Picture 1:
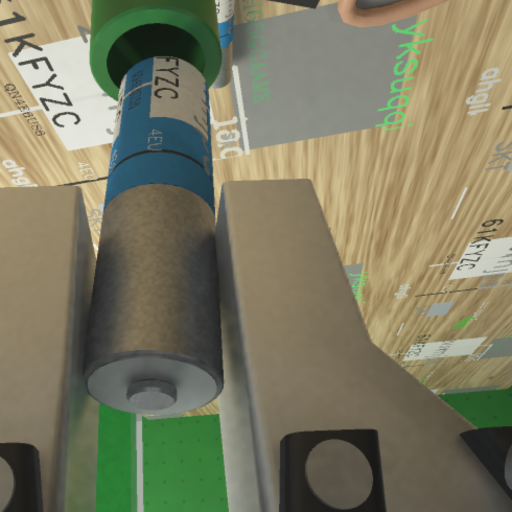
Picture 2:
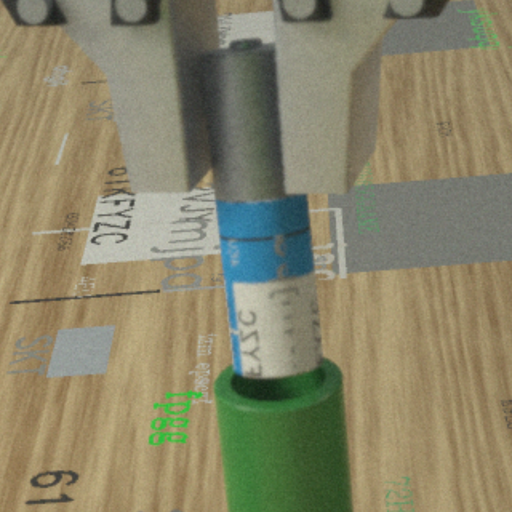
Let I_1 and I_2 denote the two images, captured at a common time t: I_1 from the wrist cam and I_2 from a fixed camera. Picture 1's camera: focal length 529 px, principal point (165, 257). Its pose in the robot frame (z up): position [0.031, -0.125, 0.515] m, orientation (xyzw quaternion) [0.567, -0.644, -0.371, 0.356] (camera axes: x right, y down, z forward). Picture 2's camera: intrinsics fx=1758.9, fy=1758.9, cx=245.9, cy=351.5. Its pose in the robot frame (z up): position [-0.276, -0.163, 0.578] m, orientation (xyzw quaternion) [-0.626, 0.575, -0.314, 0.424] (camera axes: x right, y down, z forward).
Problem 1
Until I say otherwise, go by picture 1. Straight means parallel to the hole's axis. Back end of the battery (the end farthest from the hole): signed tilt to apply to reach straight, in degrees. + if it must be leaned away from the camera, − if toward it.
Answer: 11.1°
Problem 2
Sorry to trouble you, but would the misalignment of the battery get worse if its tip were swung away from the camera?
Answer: Yes
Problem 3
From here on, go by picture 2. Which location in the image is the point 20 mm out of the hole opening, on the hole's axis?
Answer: (266, 265)
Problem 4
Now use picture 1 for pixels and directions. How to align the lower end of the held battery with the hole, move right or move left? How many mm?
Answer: Left, 1.1 mm
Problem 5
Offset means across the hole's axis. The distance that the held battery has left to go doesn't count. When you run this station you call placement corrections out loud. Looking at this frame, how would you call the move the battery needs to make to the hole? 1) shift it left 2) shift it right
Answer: 1
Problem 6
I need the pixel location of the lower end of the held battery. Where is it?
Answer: (164, 96)
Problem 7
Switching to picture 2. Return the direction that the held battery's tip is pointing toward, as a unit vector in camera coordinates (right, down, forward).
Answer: [0.10, 0.96, 0.26]
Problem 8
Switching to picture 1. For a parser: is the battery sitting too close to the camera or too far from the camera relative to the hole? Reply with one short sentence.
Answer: It is too far from the camera.
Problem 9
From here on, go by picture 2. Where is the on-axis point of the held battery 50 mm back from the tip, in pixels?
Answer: (246, 48)
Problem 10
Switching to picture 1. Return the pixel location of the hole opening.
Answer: (156, 65)
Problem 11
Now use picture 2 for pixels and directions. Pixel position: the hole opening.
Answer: (278, 378)
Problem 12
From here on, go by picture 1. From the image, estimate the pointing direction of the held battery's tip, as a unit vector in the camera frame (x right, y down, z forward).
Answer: [0.02, -0.78, 0.63]
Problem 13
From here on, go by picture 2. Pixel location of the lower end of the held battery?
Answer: (278, 366)
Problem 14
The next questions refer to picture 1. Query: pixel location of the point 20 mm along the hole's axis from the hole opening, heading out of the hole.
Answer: (160, 166)
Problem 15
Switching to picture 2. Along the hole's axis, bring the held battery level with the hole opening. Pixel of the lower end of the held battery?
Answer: (280, 387)
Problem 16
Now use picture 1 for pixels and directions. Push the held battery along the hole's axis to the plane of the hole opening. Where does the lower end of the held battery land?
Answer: (163, 79)
